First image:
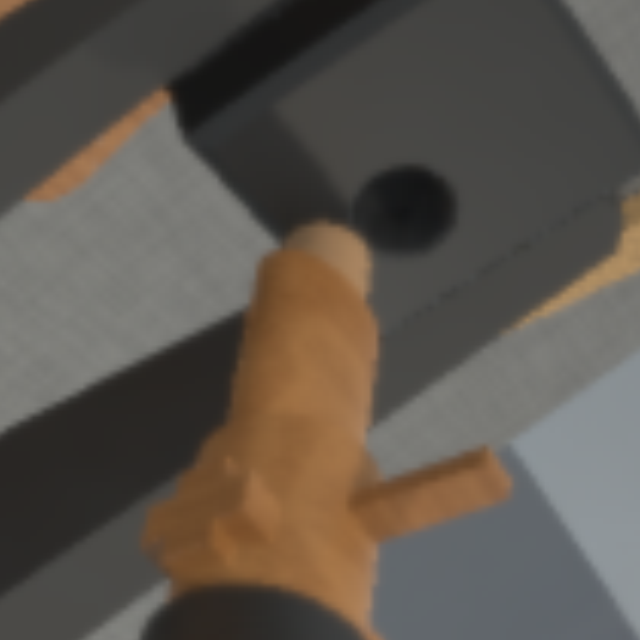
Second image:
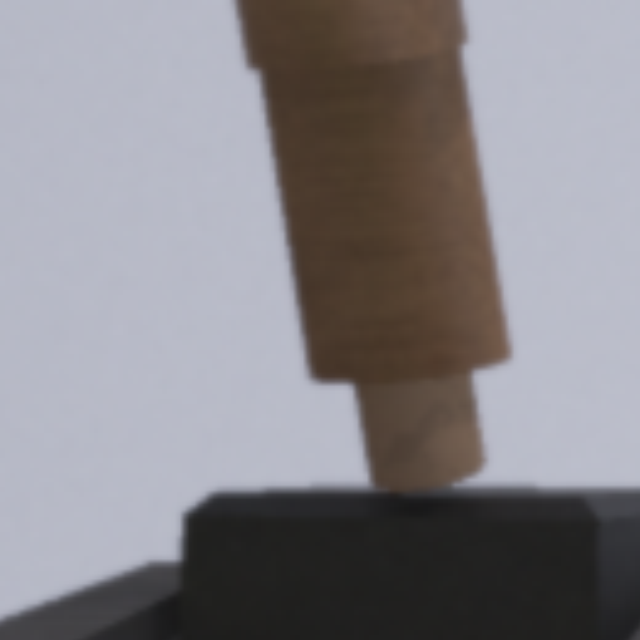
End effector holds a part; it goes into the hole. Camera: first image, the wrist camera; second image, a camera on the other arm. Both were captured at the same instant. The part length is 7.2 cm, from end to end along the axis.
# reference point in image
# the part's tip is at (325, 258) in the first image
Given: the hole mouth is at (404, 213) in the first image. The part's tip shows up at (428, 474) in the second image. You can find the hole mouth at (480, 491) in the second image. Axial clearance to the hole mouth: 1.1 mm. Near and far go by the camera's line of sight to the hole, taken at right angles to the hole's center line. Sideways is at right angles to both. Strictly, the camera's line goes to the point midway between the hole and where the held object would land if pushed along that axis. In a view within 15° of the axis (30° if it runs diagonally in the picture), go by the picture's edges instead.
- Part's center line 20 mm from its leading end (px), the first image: (297, 435)
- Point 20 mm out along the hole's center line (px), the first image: (473, 366)
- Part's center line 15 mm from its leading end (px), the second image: (387, 223)
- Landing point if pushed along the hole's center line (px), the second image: (428, 493)
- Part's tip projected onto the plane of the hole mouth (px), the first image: (322, 250)
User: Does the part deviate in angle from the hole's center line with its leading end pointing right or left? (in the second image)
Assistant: Right
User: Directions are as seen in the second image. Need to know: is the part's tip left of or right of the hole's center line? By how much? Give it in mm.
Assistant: 3.0 mm left
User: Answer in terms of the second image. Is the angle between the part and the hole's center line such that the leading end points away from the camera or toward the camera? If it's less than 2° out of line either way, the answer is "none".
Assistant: Away
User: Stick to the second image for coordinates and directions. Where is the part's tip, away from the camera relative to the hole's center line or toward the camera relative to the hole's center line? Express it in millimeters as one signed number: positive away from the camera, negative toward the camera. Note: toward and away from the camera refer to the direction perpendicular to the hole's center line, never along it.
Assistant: -6.1
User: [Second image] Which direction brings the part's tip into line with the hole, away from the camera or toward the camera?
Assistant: Away
